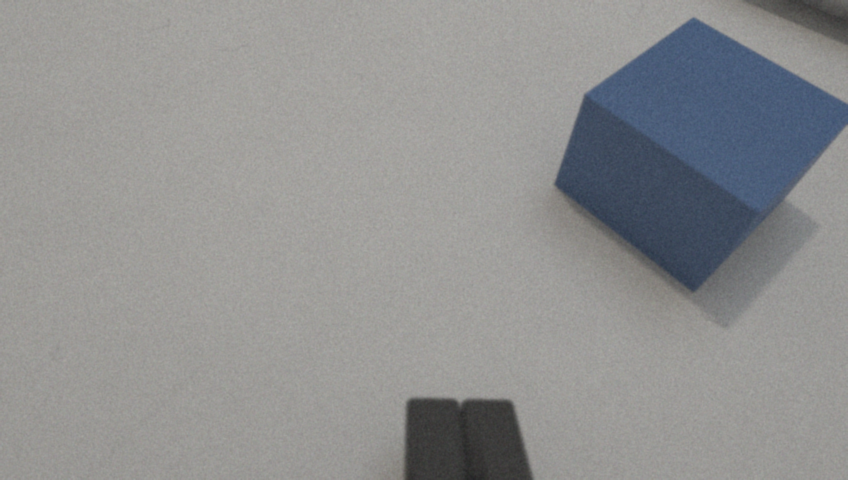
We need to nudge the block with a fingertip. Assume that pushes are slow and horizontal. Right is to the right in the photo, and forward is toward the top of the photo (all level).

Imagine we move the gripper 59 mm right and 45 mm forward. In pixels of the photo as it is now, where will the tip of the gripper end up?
(725, 223)

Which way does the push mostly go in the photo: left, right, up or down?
right

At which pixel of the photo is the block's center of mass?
(693, 150)

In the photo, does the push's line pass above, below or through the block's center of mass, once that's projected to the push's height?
Below it

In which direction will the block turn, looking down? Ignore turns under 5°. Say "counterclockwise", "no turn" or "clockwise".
counterclockwise
